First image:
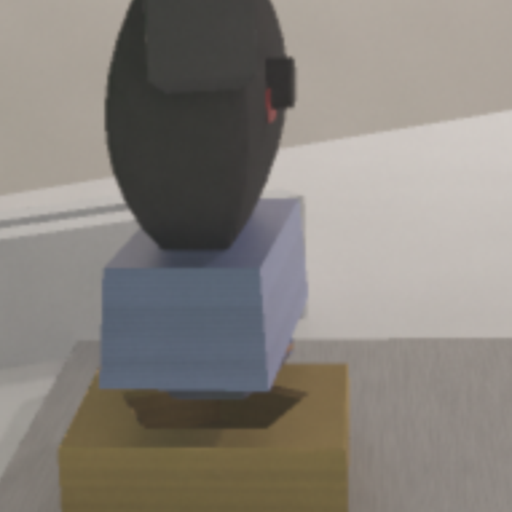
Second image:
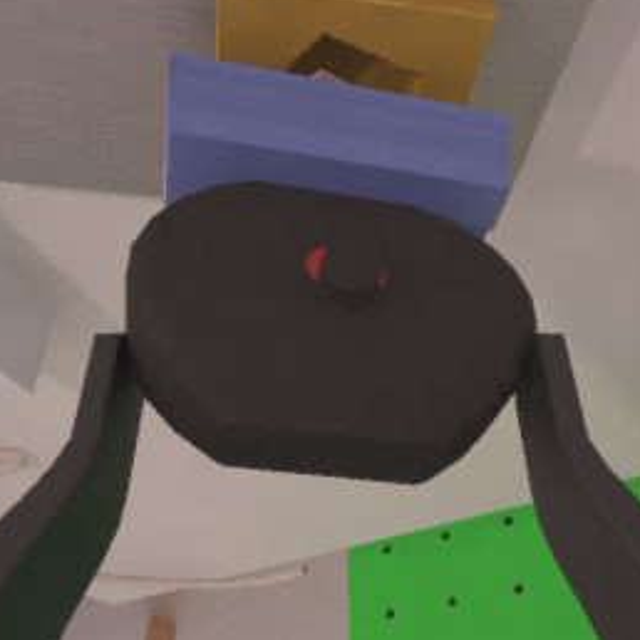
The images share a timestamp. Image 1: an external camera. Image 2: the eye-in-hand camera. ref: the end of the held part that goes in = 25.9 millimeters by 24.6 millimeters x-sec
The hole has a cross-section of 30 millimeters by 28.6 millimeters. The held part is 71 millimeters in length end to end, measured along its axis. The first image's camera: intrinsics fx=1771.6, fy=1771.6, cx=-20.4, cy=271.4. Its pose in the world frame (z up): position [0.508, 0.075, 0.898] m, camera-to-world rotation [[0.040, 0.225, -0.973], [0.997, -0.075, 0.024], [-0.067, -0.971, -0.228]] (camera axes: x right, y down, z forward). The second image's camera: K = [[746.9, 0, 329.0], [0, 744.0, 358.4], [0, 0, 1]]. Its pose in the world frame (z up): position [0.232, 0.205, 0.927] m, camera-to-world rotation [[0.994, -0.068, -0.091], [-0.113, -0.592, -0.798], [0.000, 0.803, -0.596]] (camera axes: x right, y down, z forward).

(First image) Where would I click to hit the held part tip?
(214, 385)
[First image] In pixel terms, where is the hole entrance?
(211, 402)
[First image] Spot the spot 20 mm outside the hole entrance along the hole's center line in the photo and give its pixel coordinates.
(206, 287)
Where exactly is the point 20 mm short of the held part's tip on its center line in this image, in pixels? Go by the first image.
(209, 270)
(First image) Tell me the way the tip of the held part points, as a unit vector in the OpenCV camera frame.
[0.07, 0.97, 0.23]
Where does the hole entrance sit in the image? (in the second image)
(339, 114)
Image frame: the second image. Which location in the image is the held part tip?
(329, 119)
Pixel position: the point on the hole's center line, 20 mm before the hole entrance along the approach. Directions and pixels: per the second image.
(340, 185)
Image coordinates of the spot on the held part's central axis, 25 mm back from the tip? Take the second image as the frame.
(329, 211)
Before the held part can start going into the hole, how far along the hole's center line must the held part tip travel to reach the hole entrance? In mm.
2 mm
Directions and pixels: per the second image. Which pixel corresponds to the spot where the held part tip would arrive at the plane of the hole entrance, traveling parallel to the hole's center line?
(329, 111)
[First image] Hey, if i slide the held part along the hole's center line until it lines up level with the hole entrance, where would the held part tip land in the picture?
(214, 398)
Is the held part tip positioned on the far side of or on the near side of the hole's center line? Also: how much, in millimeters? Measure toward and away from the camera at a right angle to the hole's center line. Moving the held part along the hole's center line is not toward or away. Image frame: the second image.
1 mm to the near side
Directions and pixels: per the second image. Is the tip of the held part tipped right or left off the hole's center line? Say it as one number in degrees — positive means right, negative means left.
0
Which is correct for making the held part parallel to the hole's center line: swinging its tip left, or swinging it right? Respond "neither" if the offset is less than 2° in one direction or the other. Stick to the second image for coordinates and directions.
neither
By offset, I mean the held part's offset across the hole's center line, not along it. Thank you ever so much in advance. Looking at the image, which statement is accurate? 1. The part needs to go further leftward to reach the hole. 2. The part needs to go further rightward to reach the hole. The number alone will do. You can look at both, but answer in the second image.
2
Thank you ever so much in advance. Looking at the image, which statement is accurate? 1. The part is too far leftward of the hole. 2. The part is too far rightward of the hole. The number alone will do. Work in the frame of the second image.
1
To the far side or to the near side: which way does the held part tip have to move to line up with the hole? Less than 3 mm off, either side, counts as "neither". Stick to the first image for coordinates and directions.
neither
